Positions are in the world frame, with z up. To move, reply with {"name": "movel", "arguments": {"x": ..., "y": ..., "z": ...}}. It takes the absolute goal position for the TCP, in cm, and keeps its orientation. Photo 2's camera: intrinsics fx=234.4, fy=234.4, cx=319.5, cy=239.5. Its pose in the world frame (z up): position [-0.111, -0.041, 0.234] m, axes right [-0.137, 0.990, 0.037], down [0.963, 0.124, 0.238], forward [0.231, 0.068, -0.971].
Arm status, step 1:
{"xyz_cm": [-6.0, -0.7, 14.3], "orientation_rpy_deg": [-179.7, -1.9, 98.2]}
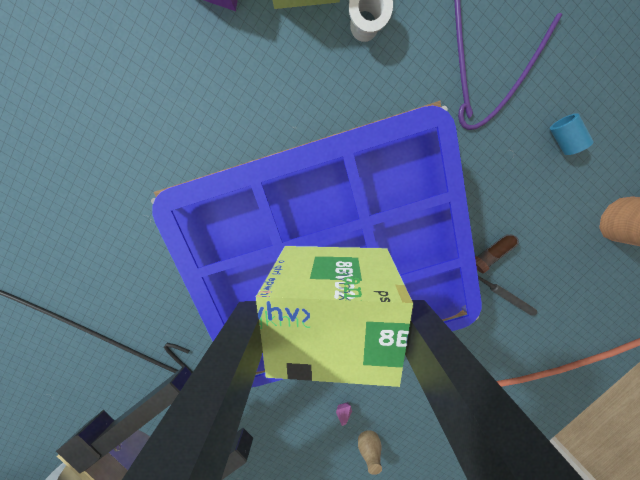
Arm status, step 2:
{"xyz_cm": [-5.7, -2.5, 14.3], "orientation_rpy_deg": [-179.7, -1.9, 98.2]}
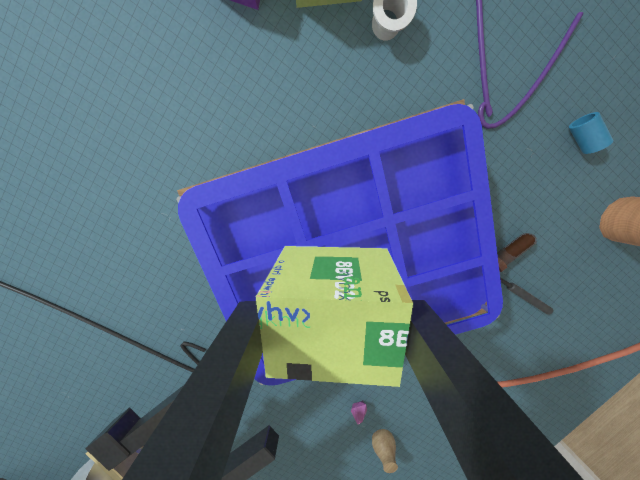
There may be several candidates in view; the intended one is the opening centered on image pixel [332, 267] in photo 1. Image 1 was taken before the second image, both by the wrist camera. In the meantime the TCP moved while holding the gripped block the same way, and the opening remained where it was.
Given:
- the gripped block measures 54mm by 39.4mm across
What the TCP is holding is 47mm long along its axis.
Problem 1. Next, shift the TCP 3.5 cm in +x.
{"name": "movel", "arguments": {"x": -2.2, "y": -2.5, "z": 14.3}}

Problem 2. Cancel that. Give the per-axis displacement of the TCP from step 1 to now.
[0.3, -1.8, 0.0]
